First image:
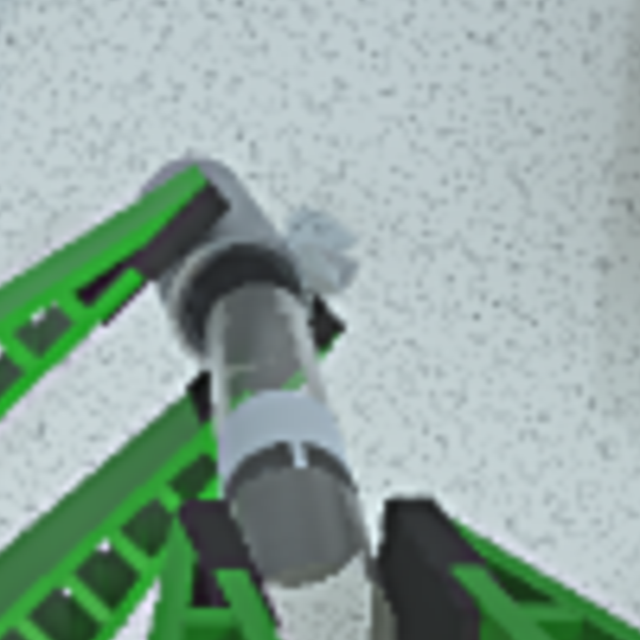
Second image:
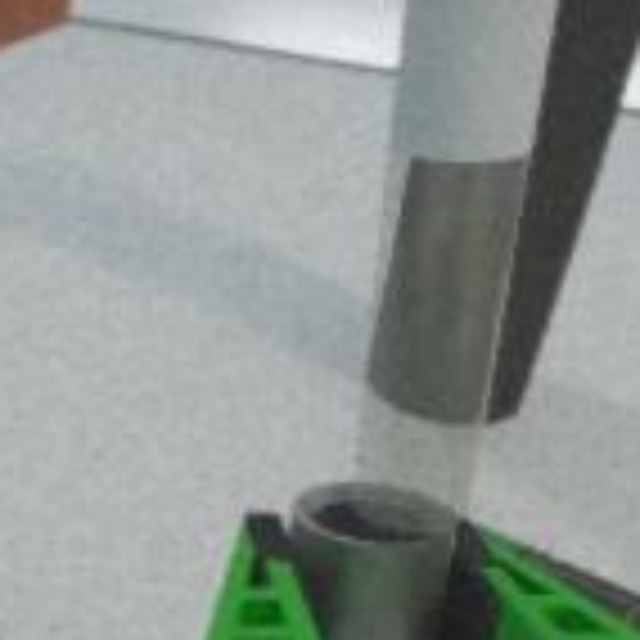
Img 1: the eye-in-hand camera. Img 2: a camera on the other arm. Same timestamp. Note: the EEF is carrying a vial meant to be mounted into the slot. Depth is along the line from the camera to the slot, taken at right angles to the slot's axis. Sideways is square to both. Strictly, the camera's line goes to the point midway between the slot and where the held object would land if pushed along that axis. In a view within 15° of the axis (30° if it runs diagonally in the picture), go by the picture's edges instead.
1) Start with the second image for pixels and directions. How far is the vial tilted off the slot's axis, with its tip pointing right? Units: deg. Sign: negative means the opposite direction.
1
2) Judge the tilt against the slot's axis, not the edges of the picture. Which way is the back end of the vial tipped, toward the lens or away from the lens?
Toward the lens
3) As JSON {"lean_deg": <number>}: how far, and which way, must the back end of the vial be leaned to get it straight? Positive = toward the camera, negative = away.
{"lean_deg": -5}
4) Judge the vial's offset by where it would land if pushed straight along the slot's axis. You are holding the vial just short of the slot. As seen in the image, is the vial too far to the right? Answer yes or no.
Yes
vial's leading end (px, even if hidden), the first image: (256, 329)
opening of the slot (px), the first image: (239, 305)
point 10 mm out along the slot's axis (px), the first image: (248, 322)
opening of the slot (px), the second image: (373, 512)
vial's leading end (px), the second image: (408, 509)
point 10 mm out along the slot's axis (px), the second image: (382, 448)
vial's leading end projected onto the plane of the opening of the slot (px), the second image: (407, 515)
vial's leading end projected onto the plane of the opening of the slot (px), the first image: (255, 327)
